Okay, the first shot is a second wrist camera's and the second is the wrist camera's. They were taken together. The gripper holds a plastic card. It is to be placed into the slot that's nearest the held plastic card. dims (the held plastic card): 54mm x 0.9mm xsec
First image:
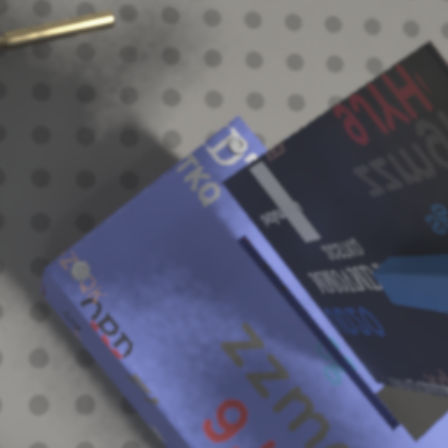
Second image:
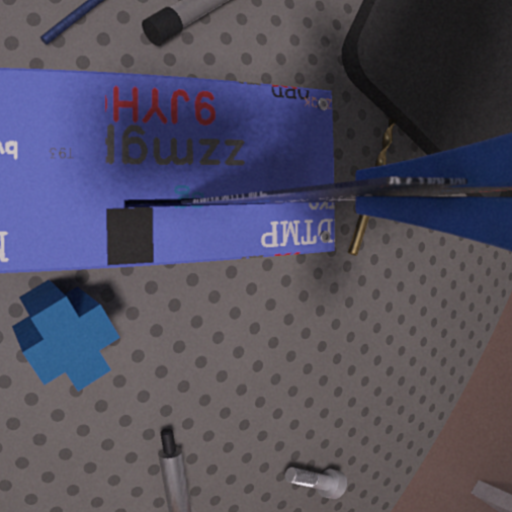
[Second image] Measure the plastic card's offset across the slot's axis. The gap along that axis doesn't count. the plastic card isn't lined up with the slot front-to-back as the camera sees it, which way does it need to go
forward, toward the camera
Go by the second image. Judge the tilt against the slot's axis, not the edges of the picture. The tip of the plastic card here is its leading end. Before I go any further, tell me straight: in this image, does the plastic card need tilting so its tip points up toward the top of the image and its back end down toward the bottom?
Yes
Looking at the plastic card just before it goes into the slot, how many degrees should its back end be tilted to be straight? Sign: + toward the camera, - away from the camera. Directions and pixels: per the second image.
-3°
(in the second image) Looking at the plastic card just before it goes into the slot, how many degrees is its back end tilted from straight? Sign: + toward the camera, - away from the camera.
+3°
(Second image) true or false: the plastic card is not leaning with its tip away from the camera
false
